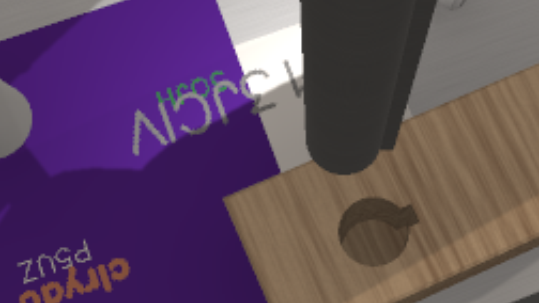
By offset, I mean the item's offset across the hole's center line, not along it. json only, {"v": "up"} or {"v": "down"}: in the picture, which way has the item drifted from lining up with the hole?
{"v": "up"}
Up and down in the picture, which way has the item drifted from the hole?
Up
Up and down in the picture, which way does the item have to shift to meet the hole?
Down
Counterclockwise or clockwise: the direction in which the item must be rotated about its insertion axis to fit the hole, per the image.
counterclockwise
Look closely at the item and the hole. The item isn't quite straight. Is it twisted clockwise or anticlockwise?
clockwise
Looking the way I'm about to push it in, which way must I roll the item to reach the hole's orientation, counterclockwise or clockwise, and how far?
Counterclockwise, 26°.
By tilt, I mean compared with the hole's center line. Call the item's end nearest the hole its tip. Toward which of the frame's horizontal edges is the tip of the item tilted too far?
Toward the bottom edge
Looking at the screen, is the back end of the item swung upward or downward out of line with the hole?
upward
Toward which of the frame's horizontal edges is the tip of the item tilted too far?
Toward the bottom edge
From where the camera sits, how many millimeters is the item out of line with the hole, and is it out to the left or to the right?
6.2 mm, to the left
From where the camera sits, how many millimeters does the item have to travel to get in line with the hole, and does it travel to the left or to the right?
6.2 mm, to the right
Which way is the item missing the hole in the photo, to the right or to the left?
It's missing it to the left.
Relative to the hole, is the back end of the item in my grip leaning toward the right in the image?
Yes
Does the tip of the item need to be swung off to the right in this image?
Yes.
